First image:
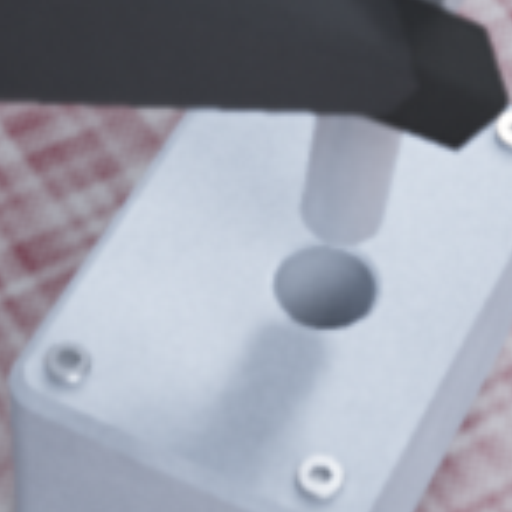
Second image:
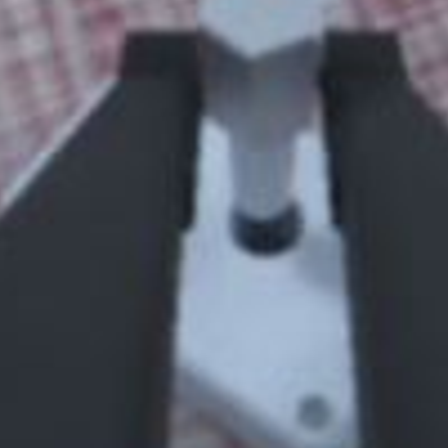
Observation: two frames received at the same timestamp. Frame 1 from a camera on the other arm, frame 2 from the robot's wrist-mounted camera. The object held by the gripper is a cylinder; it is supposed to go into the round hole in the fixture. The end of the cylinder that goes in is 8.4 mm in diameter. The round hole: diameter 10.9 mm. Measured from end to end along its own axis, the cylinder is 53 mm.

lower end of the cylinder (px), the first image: [342, 211]
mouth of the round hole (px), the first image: [325, 283]
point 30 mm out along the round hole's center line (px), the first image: [359, 86]
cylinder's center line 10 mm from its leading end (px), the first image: [354, 148]
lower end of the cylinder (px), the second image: [262, 189]
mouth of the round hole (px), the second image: [265, 221]
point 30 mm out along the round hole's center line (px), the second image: [256, 140]
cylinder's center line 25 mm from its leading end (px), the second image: [262, 114]
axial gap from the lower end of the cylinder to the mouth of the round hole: 11.7 mm
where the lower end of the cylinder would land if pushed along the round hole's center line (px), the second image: [265, 217]
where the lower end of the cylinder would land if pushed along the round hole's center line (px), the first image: [329, 282]
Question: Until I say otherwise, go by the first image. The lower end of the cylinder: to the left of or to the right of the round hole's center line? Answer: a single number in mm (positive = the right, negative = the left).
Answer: 0.5
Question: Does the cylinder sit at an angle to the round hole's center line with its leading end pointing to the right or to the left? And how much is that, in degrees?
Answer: left, 1°
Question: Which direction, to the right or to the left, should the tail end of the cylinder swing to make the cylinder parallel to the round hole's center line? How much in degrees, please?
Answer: left, 1°
